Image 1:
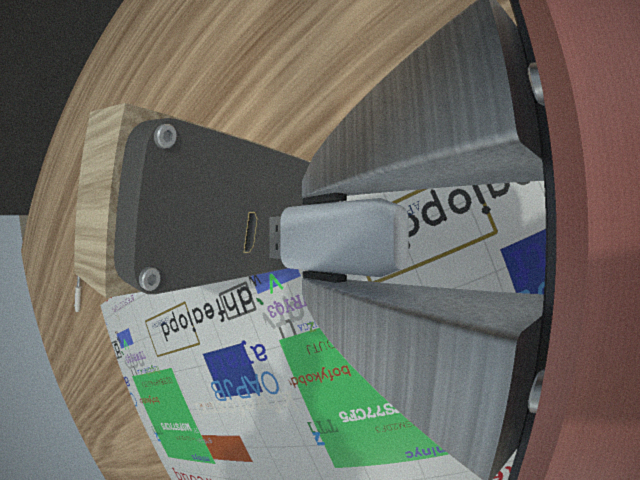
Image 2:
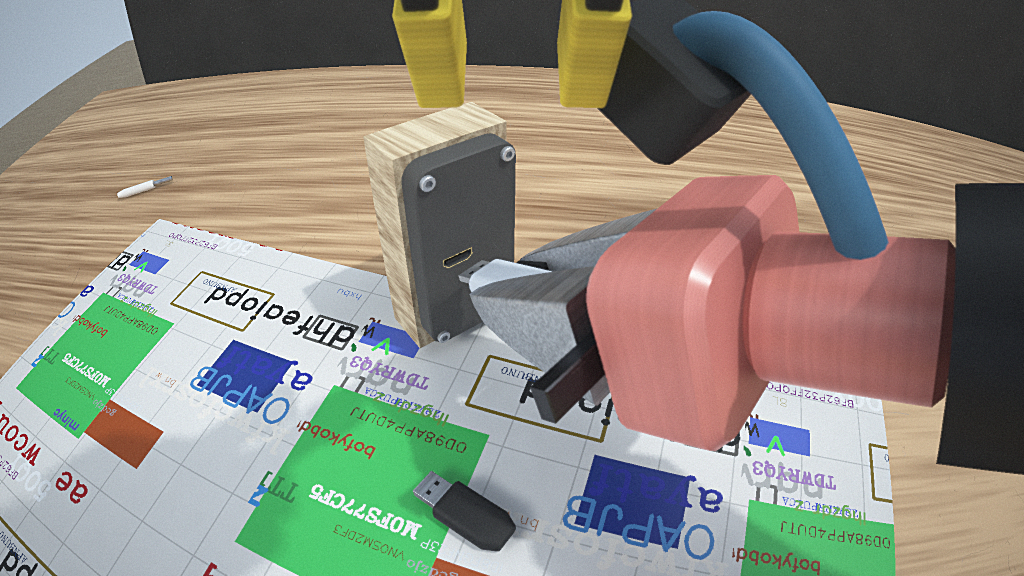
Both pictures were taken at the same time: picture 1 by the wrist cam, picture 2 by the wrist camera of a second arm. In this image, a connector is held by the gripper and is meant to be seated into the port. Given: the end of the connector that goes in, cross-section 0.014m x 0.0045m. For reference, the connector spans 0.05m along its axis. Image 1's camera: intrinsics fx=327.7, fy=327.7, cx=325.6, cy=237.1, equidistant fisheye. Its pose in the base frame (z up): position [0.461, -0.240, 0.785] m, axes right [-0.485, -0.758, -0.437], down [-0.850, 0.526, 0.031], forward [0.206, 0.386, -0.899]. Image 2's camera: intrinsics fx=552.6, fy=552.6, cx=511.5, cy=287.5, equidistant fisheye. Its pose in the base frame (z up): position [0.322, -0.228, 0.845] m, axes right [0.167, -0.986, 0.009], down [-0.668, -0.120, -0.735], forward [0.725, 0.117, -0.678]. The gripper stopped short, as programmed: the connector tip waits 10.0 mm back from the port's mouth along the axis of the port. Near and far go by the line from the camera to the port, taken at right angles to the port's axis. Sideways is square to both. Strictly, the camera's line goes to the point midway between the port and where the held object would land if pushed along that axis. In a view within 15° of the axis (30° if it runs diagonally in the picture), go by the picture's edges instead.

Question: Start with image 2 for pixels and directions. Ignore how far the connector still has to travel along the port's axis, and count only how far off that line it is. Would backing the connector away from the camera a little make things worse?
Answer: Yes
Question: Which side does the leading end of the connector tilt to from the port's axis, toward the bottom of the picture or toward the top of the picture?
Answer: down
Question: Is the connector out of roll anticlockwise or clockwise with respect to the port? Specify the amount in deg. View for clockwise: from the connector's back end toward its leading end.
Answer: 0°
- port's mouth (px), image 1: [250, 232]
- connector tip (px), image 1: [274, 237]
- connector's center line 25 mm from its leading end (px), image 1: [325, 237]
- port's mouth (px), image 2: [457, 258]
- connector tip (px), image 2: [471, 272]
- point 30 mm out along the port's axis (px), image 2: [499, 296]
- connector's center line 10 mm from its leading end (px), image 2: [487, 276]
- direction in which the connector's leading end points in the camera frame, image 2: [-0.72, -0.20, 0.66]
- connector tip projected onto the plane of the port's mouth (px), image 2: [458, 260]
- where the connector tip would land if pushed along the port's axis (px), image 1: [252, 232]
